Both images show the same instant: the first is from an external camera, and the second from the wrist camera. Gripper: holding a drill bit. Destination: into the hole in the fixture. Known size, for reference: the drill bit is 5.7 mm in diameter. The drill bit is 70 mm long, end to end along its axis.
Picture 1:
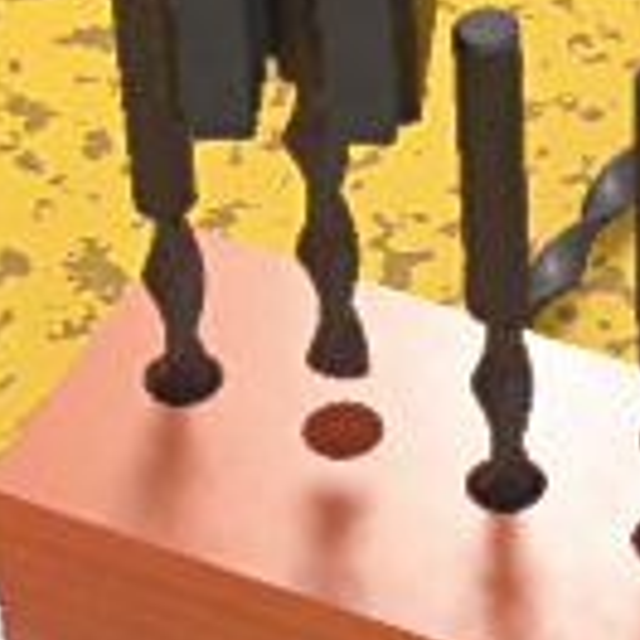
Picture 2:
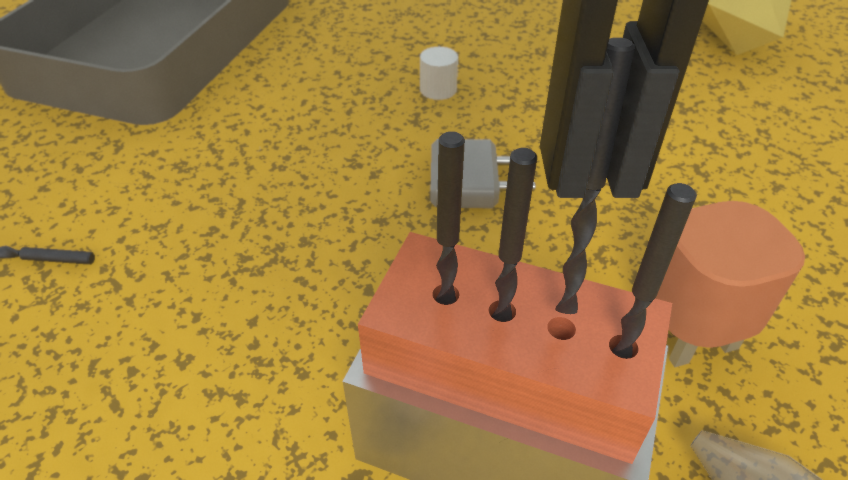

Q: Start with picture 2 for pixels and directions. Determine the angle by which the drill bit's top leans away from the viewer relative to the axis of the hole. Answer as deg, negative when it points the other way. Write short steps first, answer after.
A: Bottom at (566, 310)
50 mm back along its center line: (600, 137)
If it were straight, that would be at (606, 152)
The difference has a component of 14.4 px away from the viewer
At about 3.0 px/mm, that's 14.4 / 3.0 = 4.8 mm
Its top leans asin(4.8 / 50) = 6° that way, so its bottom points toward the viewer
Answer: +6
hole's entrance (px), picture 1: (343, 430)
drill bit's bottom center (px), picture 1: (338, 368)
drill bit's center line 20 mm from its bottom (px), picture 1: (323, 216)
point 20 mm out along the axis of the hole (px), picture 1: (330, 264)
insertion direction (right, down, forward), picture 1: [0.02, 0.72, 0.69]
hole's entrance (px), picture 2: (561, 328)
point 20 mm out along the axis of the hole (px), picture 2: (574, 277)
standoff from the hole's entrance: 7.6 mm
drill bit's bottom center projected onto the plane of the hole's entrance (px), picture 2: (561, 328)
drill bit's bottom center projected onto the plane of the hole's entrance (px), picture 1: (343, 430)
